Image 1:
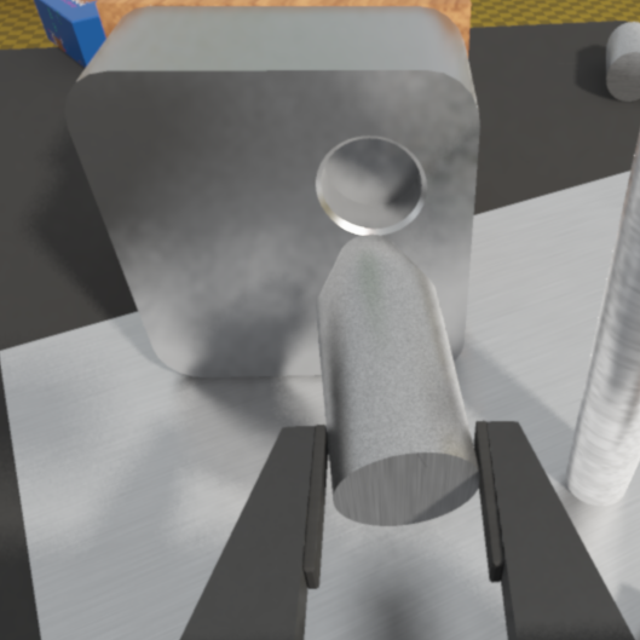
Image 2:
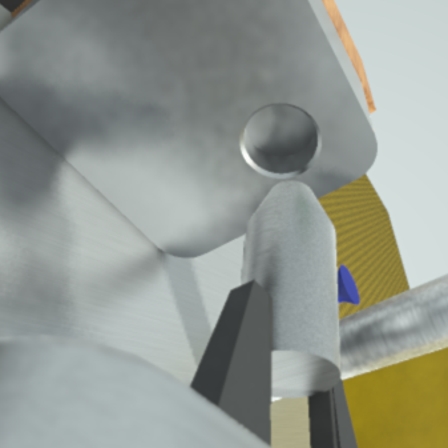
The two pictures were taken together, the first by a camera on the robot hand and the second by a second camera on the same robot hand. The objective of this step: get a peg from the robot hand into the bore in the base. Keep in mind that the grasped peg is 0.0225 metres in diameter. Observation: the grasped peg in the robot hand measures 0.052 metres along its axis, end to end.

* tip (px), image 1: (369, 257)
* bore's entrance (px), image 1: (371, 188)
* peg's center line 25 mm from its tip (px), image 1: (385, 356)
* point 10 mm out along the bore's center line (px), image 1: (371, 212)
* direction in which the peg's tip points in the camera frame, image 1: [-0.16, -0.80, 0.58]
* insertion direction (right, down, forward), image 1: [-0.05, -0.74, 0.68]
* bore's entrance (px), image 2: (280, 143)
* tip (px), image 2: (291, 197)
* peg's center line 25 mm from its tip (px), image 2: (289, 272)
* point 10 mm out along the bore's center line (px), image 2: (281, 160)
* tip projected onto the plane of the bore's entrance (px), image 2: (289, 138)
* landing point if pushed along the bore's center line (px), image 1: (371, 176)
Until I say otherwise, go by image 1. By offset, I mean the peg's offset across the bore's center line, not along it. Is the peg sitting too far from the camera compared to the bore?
No
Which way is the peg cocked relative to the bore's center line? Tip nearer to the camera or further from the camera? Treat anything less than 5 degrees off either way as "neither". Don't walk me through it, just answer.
nearer
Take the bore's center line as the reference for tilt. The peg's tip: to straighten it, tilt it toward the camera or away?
Away, by 6.2°.
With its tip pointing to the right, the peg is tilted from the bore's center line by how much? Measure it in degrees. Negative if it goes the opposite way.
-7.3
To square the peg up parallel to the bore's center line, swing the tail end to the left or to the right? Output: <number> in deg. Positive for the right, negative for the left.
-7.3
